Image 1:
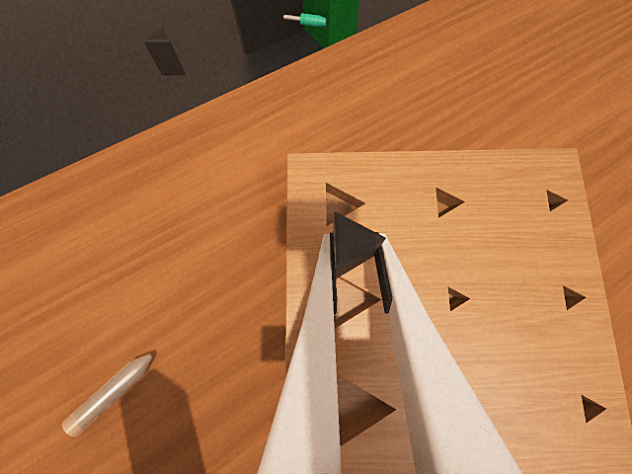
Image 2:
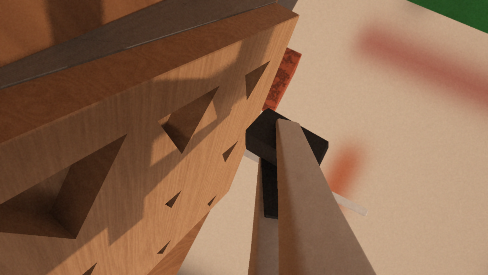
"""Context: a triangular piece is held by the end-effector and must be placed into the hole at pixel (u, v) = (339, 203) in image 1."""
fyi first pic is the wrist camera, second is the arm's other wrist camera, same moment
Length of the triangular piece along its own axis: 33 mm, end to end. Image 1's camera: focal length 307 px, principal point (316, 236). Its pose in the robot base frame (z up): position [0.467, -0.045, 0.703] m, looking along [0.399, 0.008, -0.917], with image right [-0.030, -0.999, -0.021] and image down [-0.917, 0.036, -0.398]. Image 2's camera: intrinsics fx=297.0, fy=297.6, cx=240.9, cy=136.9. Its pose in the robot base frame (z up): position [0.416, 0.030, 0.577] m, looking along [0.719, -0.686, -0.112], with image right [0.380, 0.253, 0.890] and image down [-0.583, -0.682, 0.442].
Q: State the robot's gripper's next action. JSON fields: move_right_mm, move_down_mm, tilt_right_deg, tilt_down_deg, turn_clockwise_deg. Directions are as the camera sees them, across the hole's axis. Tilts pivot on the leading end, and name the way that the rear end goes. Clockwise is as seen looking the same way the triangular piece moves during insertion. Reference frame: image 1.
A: {"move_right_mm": -1.5, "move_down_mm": -33.5, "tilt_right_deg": 0, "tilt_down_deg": 5, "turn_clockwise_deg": 0}
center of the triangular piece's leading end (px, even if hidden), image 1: (346, 257)
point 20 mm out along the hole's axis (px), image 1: (341, 191)
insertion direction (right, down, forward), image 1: [0.02, 0.20, 0.98]
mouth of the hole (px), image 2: (254, 79)
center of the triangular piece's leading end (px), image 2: (251, 128)
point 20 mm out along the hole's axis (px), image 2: (284, 98)
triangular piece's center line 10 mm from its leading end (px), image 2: (270, 139)
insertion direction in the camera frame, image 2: [-0.79, -0.55, 0.26]
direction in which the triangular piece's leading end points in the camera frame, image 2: [-0.84, -0.50, 0.19]
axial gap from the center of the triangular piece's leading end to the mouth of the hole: 21 mm
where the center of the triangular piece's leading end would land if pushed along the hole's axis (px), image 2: (216, 104)
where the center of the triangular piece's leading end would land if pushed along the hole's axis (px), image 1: (343, 262)
